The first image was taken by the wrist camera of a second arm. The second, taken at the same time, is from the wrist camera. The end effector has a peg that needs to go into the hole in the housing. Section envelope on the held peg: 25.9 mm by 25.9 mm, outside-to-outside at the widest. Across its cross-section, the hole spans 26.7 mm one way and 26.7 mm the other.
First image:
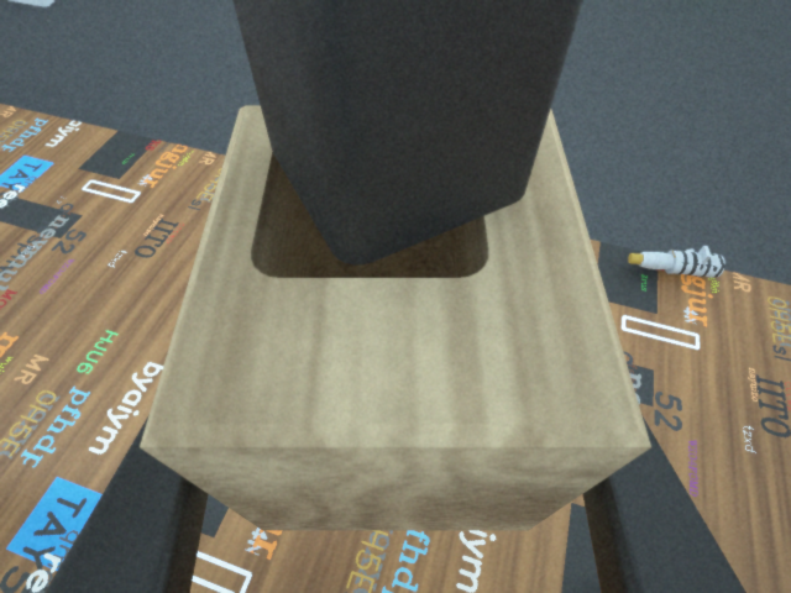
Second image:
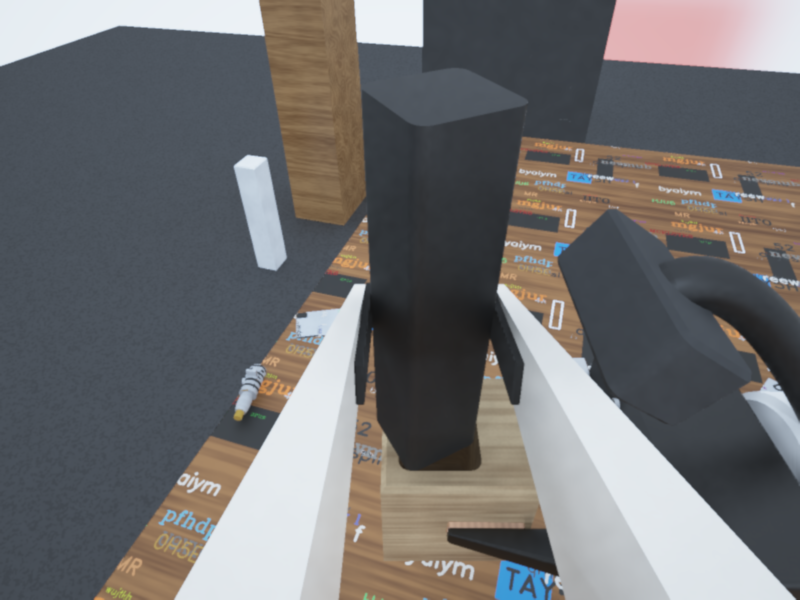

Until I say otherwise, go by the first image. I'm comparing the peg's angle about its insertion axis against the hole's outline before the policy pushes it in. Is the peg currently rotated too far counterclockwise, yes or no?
Yes.
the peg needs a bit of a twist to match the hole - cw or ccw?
cw
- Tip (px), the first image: (394, 164)
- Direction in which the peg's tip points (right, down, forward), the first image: [0.00, 0.56, 0.83]
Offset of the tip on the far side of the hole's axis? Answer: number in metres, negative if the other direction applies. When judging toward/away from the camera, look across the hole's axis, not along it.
+0.0045
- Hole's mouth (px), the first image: (372, 190)
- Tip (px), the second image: (424, 427)
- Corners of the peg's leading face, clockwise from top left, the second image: (373, 414), (437, 387), (477, 441), (409, 474)
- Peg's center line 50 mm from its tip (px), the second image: (430, 319)
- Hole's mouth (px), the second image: (438, 434)
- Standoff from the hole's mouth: 0.0001 m
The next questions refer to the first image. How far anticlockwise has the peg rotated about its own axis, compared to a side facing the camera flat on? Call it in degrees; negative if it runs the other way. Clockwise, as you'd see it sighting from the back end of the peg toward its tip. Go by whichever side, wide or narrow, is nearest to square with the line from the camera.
+28
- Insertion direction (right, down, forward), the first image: [0.00, 0.56, 0.83]
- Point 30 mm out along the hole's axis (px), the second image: (443, 375)
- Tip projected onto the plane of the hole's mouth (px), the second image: (424, 428)
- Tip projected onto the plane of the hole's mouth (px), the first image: (394, 165)
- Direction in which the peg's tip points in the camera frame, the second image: [0.00, 0.76, 0.65]
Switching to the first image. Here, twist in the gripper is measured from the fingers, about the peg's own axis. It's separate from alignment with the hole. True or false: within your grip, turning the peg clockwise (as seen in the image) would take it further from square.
False
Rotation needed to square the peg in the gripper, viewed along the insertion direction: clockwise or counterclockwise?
Clockwise
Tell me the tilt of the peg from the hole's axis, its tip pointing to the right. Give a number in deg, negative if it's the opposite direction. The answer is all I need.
0
